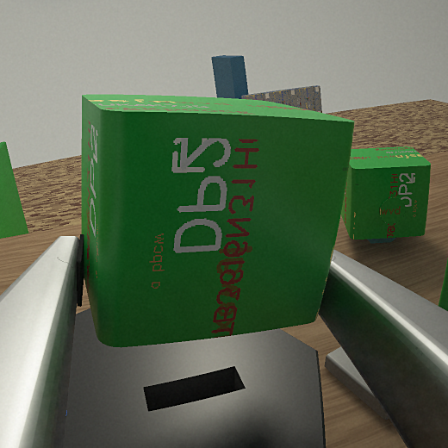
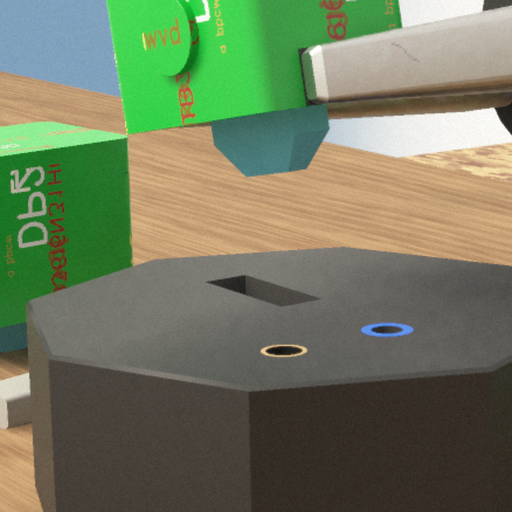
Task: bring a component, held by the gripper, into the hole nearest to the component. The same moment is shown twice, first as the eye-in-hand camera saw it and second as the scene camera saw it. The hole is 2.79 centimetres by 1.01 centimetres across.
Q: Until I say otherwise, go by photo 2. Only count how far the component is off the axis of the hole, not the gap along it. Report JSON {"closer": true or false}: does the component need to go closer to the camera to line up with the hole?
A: {"closer": true}
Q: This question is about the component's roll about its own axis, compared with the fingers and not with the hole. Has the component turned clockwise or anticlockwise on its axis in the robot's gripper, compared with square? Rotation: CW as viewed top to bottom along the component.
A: Anticlockwise
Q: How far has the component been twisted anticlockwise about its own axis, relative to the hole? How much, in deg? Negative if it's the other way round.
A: +4
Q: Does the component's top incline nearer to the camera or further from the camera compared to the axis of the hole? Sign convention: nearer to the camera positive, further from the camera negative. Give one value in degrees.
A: -9
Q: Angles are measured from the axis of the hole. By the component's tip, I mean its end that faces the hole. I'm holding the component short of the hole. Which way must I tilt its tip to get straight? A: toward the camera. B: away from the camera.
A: B
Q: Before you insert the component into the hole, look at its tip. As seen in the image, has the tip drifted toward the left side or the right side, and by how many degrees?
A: The right side, 7 degrees
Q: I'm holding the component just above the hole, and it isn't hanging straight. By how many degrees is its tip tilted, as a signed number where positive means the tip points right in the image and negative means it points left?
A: 7°
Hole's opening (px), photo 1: [193, 388]
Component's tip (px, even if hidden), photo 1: [186, 331]
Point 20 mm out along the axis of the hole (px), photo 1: [188, 335]
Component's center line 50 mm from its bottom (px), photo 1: [207, 126]
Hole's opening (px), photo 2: [262, 290]
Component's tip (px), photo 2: [276, 173]
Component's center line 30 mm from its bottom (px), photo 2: [254, 25]
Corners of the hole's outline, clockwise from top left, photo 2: [205, 281], [245, 274], [322, 299], [281, 306]
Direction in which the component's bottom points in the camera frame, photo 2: [0.15, 0.99, 0.09]
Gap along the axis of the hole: 24.1 mm
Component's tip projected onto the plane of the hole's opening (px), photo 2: [278, 288]
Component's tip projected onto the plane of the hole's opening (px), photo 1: [193, 397]
